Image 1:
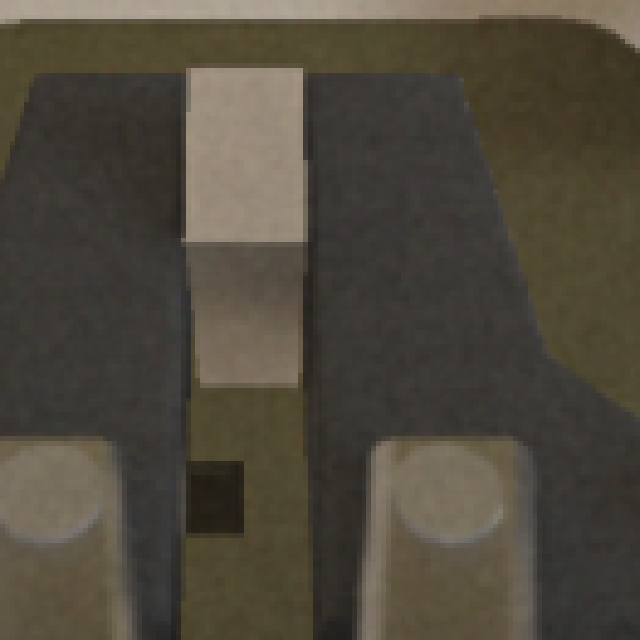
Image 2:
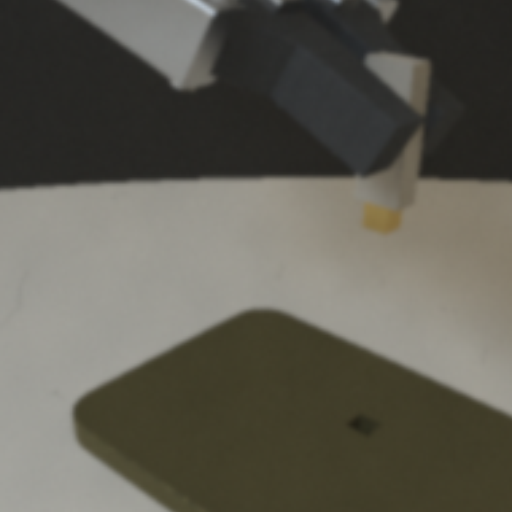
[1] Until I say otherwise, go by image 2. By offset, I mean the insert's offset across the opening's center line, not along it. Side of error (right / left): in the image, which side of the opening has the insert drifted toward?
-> Left
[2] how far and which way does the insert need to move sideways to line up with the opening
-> 1.8 mm right
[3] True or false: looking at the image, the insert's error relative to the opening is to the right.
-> False
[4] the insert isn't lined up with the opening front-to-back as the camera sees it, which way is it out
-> forward, toward the camera
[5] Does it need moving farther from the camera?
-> Yes.
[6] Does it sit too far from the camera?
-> No.
